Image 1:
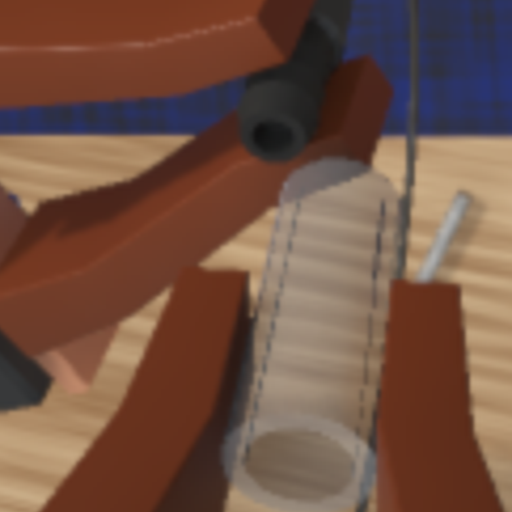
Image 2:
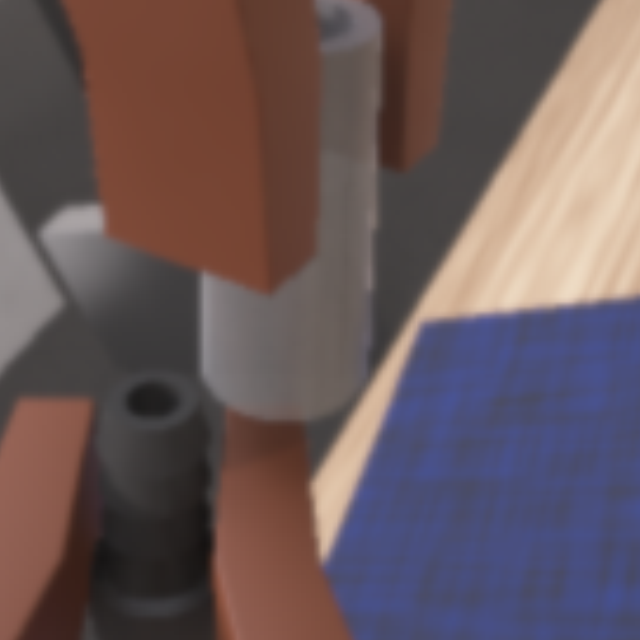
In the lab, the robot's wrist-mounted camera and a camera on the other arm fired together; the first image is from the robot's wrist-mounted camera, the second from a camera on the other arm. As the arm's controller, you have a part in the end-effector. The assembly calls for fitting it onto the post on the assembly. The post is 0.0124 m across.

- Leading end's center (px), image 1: (341, 204)
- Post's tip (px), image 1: (273, 137)

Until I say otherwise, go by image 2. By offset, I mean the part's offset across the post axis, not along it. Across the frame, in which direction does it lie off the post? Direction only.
right

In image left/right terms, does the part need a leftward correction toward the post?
Yes
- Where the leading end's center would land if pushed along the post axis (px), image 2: (284, 381)

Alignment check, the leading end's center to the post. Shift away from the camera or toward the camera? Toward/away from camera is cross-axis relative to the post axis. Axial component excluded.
Toward
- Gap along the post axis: 2 mm
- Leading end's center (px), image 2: (284, 367)
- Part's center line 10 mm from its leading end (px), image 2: (285, 289)
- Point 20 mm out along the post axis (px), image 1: (246, 242)
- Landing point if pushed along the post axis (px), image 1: (342, 195)
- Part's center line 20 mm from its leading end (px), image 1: (323, 315)
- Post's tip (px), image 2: (153, 399)
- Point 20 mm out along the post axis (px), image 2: (148, 237)
